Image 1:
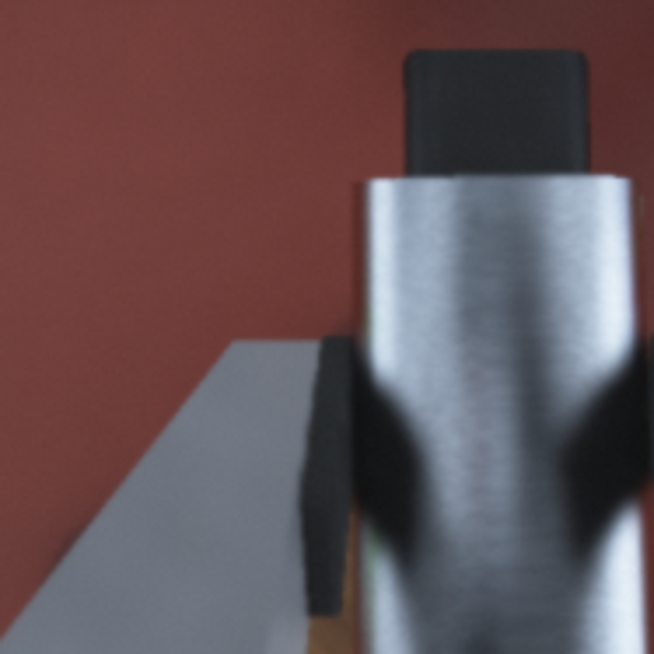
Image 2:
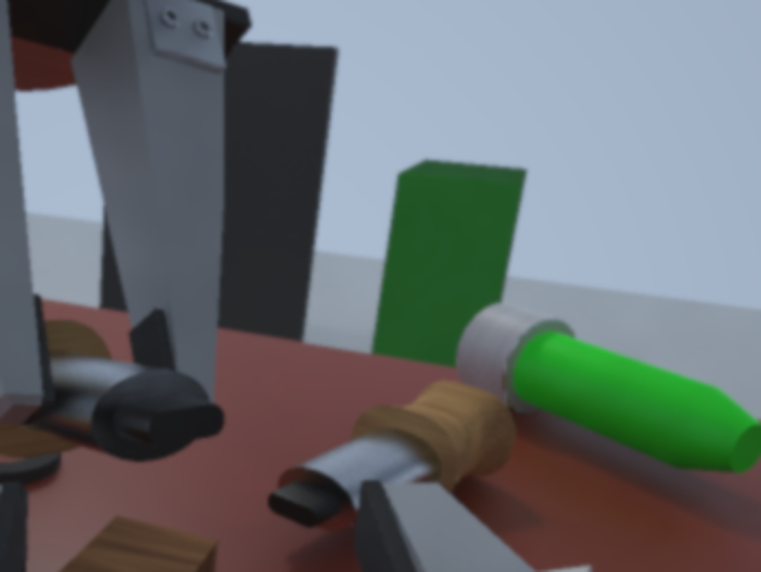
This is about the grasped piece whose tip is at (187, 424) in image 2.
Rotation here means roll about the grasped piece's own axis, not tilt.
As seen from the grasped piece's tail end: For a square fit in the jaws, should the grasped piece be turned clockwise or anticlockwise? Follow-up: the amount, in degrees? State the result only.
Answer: 10 deg anticlockwise

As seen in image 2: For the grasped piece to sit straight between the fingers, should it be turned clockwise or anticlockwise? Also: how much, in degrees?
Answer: 10 deg clockwise
